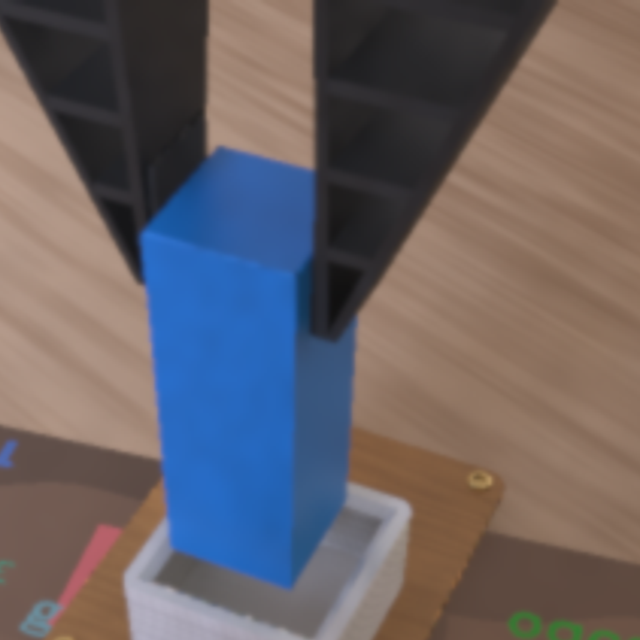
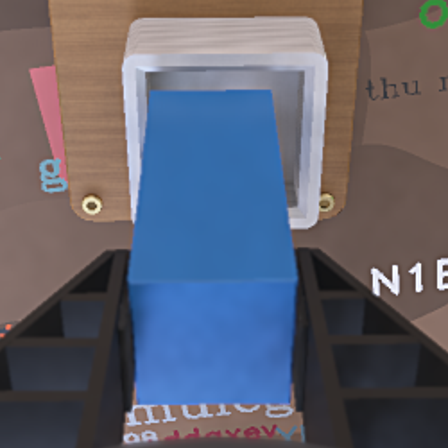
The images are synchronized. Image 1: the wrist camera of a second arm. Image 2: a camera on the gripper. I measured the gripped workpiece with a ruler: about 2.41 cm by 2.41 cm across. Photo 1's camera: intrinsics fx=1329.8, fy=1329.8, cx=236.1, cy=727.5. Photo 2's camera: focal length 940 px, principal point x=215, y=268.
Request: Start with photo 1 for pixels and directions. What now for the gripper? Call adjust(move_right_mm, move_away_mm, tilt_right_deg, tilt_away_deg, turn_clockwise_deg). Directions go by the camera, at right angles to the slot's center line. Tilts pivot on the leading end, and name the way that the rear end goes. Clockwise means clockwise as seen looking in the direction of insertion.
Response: adjust(1.9, -2.8, 0, 0, 0)

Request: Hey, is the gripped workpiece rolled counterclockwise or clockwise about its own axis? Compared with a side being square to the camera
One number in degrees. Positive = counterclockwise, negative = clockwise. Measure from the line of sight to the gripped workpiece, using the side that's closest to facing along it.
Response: -26
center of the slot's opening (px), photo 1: x=269, y=543
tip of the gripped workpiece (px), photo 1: x=259, y=525
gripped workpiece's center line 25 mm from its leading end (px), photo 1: x=257, y=421
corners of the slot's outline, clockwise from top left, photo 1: x=230, y=461, x=384, y=512, x=313, y=633, x=151, y=574
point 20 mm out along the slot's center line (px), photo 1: x=269, y=462
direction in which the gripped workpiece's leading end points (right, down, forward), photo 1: [0.02, 0.57, 0.82]
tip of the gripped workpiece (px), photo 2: x=211, y=143
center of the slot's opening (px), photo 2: x=225, y=146
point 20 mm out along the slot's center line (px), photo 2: x=226, y=195
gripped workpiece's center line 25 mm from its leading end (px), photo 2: x=211, y=206
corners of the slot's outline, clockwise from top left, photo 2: x=144, y=75, x=305, y=74, x=298, y=211, x=151, y=213
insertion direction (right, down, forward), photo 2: [-0.01, -0.57, 0.82]
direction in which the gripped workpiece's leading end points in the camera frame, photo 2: [-0.01, -0.57, 0.82]
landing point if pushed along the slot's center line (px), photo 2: x=211, y=139
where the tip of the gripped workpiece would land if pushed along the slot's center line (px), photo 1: x=259, y=532
